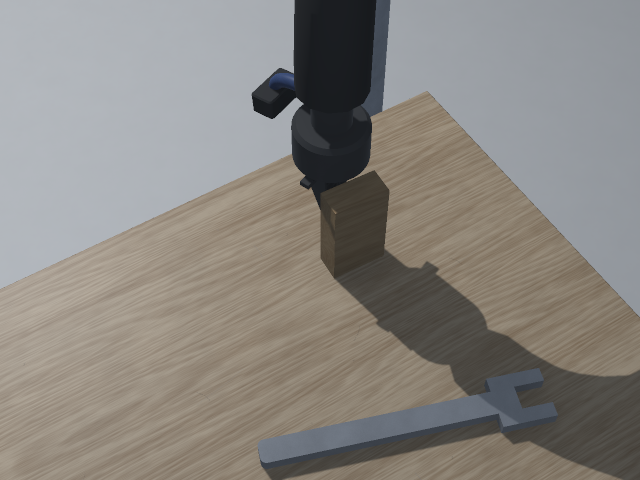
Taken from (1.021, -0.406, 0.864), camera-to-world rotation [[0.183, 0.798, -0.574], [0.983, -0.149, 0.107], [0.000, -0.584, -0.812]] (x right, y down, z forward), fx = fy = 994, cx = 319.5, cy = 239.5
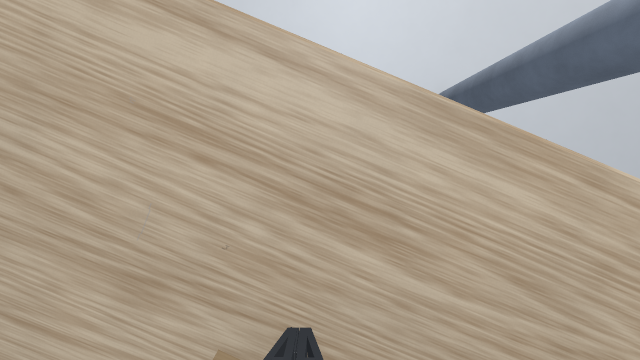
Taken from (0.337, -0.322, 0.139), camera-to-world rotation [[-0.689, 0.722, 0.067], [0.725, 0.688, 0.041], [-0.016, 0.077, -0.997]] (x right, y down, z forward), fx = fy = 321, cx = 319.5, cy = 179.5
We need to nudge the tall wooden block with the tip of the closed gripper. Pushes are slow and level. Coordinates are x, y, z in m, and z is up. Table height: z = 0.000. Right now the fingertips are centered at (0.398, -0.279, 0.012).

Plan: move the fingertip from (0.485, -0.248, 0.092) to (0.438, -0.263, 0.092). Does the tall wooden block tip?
Yes
